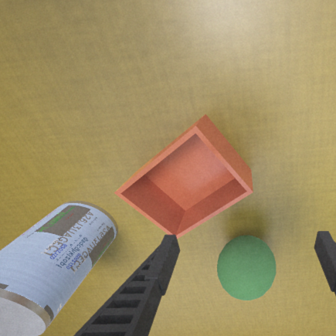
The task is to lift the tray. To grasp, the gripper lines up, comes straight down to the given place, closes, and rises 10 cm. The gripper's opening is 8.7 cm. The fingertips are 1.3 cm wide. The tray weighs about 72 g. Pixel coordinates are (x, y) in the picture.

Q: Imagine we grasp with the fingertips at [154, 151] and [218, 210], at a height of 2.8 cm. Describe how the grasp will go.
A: It's held firmly, and lifts cleanly.
